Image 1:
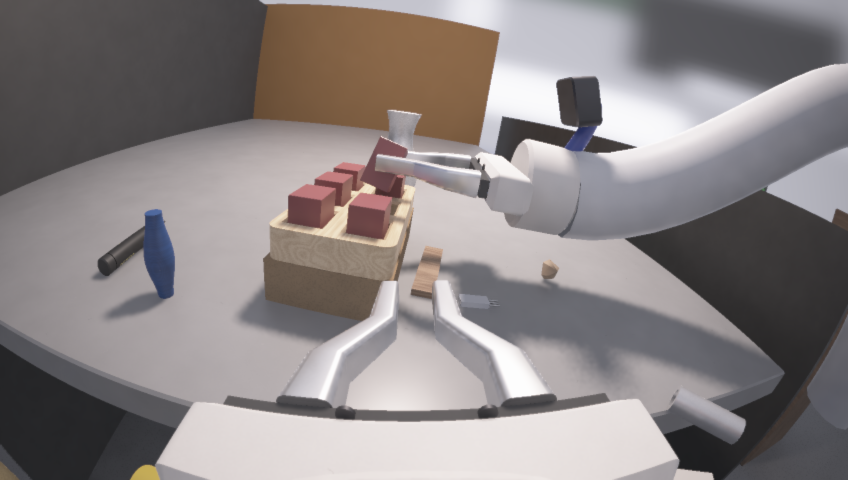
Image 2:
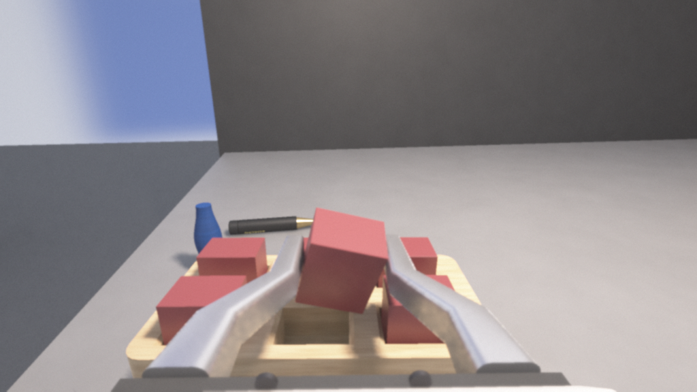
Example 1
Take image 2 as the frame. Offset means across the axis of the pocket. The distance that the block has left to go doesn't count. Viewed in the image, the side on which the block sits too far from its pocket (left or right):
Right
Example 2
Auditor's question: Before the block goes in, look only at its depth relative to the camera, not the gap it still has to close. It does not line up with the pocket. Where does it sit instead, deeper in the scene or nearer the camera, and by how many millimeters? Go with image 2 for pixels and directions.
Deeper in the scene, 7.1 mm
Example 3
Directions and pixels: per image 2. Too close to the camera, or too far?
Too far.
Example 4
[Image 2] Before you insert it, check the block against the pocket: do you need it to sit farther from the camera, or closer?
Closer
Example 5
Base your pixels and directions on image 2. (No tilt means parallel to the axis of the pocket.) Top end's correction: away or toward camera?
away
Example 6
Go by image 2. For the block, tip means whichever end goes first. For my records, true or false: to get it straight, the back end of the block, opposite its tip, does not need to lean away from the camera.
False
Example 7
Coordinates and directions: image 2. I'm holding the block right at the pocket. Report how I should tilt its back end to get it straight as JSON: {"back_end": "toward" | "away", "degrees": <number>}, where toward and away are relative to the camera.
{"back_end": "away", "degrees": 17}
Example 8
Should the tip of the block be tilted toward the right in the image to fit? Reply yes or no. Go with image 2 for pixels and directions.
yes
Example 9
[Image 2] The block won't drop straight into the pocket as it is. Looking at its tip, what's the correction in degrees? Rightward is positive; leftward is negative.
+13°
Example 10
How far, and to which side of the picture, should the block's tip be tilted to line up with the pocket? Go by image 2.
13° to the right
